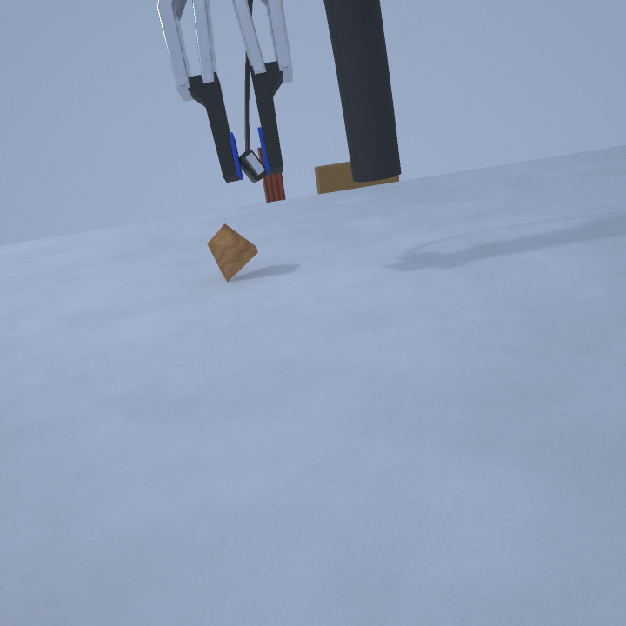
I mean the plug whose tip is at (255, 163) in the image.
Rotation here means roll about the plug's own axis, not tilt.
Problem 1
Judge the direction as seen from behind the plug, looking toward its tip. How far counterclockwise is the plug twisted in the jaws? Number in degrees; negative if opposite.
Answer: -27
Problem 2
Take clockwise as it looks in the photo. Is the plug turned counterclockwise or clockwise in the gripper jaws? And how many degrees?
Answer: Counterclockwise, 27 degrees
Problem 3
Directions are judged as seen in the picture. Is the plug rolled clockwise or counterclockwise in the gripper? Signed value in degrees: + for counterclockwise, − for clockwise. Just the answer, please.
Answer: 27
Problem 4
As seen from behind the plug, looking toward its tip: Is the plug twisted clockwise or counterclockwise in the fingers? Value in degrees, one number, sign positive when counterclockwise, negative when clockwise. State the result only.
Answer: -27
